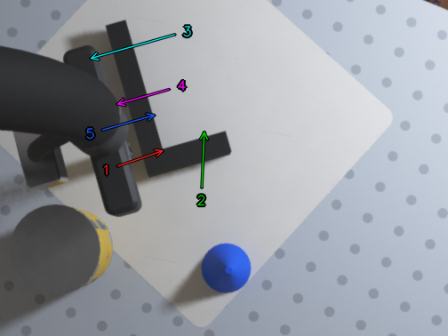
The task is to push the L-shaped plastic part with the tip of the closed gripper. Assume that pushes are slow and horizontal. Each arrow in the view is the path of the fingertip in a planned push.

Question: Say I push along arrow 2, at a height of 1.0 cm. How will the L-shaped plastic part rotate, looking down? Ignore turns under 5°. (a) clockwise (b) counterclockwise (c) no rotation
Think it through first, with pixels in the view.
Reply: The push goes from (201, 187) to (204, 132).
In the view, it goes mostly up.
The center of mass is at (155, 114).
The push's line passes right of the center of mass.
Pushing up, right of the center of mass, turns it counterclockwise.
Answer: b
